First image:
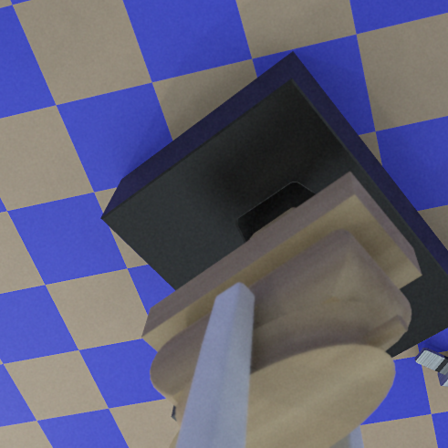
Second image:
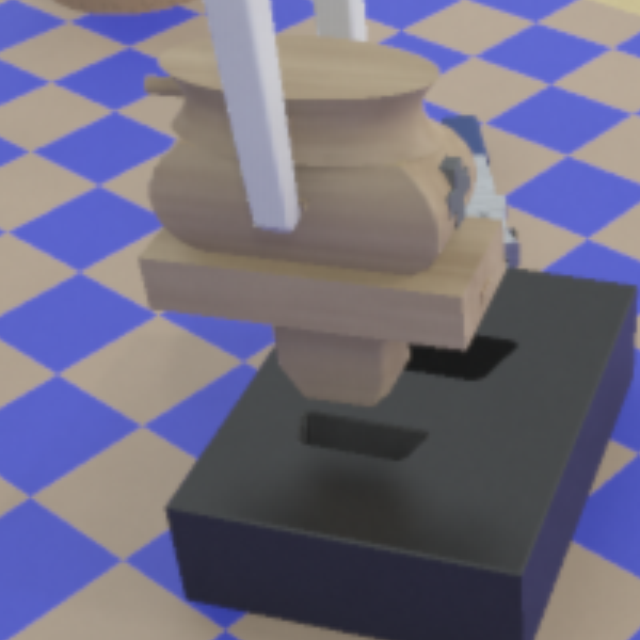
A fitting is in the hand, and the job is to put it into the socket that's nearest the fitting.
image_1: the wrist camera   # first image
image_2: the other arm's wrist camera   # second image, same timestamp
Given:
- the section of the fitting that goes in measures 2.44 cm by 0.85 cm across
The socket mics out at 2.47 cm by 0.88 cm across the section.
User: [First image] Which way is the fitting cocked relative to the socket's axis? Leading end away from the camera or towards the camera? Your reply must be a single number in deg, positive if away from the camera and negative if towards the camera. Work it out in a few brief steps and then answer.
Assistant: If it were straight, the fitting would be seen about 32° from end-on
It's seen about 31° from end-on
Its rear end leans 32 - 31 = 1° towards the camera, so its leading end points away from the camera
Answer: +1

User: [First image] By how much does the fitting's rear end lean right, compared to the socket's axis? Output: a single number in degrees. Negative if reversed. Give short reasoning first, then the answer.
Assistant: Leading end at x=279, y=228
50 mm back along its center line: x=276, y=365
If it were straight, that would be at x=271, y=369
The difference has a component of 4.8 px right
At about 5.37 px/mm, that's 4.8 / 5.37 = 0.9 mm
Its rear end leans asin(0.9 / 50) = 1° that way, so its leading end points left
Answer: +1

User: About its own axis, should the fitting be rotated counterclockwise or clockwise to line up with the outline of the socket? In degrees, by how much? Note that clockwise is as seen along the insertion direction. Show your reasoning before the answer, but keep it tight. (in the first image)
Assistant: Across its leading end, its midline runs from x=254, y=245 to x=305, y=210
Matched to the socket, that would run from x=254, y=245 to x=305, y=211
So it's rolled about 1° counterclockwise
Answer: 1 degree clockwise

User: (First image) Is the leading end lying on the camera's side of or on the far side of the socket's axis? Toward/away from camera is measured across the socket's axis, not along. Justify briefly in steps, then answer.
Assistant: The first image: leading end at x=279, y=228, socket at x=274, y=213
The second image: leading end at x=343, y=392, socket at x=357, y=436
Let g be the gap along the axis, d the offset away from the first image's camera, and s the offset to the right in the first image
s ≈ 1.5 mm
In the first image it looks 3.8 mm out along the axis: 0.5 g + 0.86 d - 0.01 s = 3.8
In the second image it looks 8.1 mm out along the axis: 0.78 g + 0.26 d + 0.57 s = 8.1
Solving: g = 9.7 mm, d = -1.2 mm
Answer: Camera's side

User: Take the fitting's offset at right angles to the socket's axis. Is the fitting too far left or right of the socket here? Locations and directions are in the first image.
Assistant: right
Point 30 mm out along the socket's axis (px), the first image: x=269, y=279
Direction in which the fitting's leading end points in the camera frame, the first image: [0.00, -0.45, 0.89]
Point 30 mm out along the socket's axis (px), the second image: x=343, y=301
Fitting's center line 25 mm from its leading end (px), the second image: x=326, y=275
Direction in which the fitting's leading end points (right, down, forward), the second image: [0.05, 0.75, 0.66]
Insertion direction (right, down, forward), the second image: [0.03, 0.74, 0.67]
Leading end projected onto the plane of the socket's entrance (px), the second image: x=347, y=434
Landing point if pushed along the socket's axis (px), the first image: x=280, y=209

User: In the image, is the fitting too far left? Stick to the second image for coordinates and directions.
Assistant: Yes

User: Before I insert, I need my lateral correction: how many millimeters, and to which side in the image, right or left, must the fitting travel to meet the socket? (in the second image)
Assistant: 1.8 mm, right
